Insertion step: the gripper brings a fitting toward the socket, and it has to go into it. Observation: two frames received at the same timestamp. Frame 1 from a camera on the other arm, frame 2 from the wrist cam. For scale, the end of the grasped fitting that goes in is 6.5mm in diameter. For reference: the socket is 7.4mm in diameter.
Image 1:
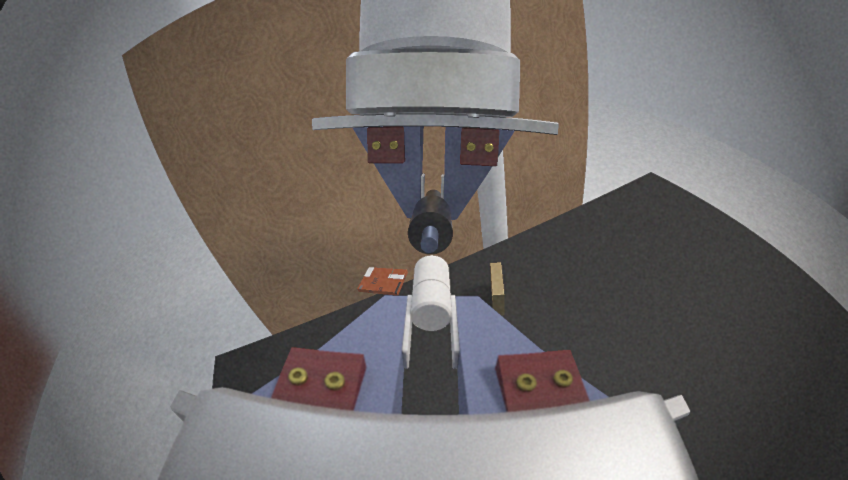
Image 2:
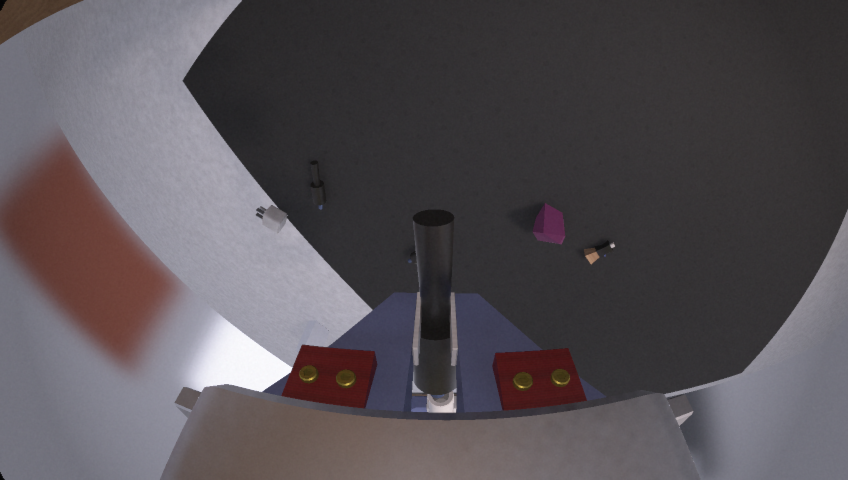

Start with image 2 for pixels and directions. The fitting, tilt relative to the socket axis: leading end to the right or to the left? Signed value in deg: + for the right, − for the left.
-2

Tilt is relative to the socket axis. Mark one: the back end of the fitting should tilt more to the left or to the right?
left

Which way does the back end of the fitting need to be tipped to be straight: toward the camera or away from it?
The back end needs to be tipped toward the camera.

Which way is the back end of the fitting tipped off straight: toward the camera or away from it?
The back end is tipped away from the camera.

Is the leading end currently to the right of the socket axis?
no

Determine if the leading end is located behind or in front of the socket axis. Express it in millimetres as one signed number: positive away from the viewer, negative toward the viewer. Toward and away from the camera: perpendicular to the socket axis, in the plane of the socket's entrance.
-3.2

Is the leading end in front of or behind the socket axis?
in front
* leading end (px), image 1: (429, 245)
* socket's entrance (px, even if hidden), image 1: (431, 269)
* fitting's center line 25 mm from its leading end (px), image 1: (431, 223)
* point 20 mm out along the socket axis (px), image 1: (431, 240)
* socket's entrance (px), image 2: (440, 395)
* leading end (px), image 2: (437, 391)
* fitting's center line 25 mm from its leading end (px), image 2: (436, 353)
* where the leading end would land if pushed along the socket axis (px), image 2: (438, 401)
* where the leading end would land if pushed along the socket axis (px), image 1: (428, 261)

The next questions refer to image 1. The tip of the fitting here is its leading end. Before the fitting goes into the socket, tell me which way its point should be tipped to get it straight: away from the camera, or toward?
Away
